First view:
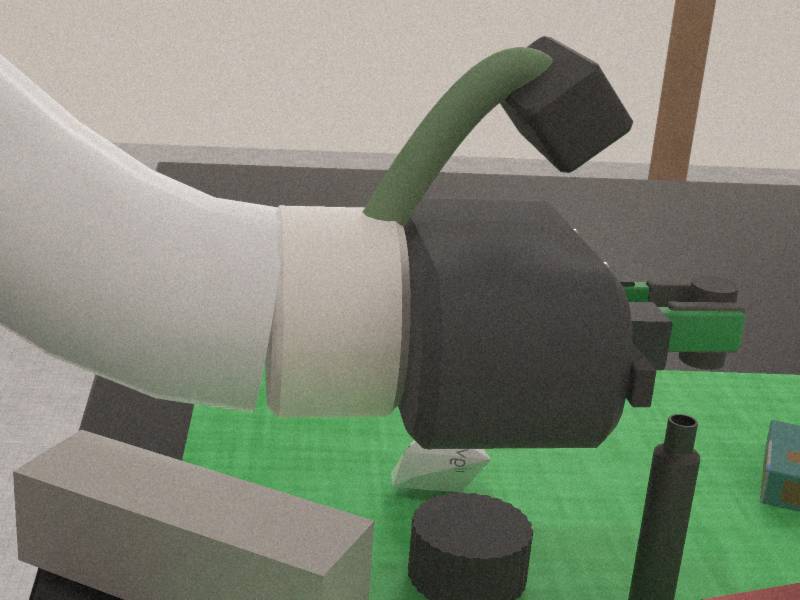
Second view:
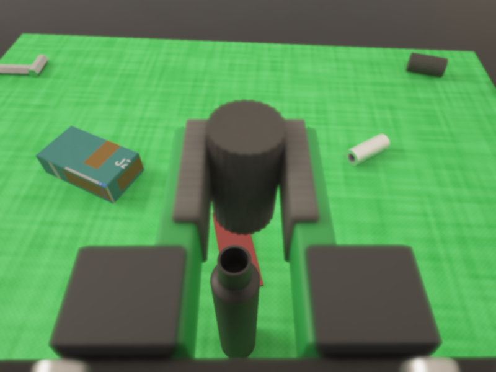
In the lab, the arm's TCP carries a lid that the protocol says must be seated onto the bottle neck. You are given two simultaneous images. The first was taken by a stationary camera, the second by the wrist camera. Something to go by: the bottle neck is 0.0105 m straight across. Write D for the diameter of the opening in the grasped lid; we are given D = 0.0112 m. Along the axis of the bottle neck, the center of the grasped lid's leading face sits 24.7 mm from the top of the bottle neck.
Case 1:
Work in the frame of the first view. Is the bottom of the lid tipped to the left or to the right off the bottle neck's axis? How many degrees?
0 degrees

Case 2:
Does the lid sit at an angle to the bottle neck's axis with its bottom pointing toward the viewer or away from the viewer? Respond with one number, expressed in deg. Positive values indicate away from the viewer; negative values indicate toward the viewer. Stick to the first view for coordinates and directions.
1

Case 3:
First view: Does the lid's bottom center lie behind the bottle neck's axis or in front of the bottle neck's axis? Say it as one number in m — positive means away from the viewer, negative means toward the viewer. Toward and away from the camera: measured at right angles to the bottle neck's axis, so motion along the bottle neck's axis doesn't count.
-0.002

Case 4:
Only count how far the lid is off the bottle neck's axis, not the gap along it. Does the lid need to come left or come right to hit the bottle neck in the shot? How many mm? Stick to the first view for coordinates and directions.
Left, 2 mm

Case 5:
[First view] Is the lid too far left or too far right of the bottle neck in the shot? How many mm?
Right, 2 mm
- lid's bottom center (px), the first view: [701, 359]
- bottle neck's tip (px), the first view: [683, 420]
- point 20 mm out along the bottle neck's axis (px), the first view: [692, 368]
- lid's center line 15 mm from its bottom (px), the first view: [708, 319]
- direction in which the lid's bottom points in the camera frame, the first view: [-0.06, 0.92, 0.38]
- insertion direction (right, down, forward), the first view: [-0.07, 0.93, 0.36]
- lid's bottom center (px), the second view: [243, 208]
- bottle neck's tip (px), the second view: [234, 259]
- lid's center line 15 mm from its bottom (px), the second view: [244, 169]
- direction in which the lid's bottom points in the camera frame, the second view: [-0.03, 0.62, 0.79]
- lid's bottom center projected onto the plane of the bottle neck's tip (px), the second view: [243, 255]
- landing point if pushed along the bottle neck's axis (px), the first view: [689, 424]
